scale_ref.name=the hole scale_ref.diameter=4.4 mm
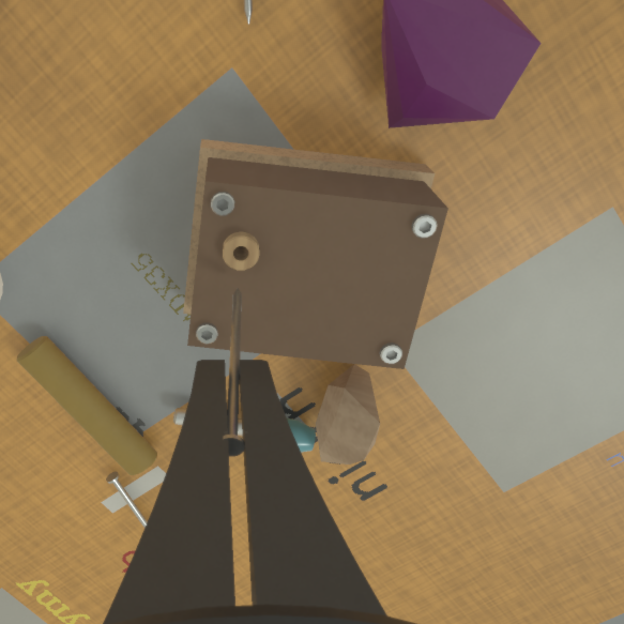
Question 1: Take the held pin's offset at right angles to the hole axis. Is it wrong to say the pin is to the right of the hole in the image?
Yes

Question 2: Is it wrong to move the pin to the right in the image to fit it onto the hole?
No

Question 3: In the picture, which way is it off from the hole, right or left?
left

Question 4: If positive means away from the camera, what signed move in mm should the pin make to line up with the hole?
-9.9 mm

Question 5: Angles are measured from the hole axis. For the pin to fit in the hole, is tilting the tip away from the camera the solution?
Yes

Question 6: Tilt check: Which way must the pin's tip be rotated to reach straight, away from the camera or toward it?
The tip must be rotated 8° away from the camera.

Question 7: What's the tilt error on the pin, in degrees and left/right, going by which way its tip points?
2° right

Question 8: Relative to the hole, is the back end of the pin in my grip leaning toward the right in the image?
No

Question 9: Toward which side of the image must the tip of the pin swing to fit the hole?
Left
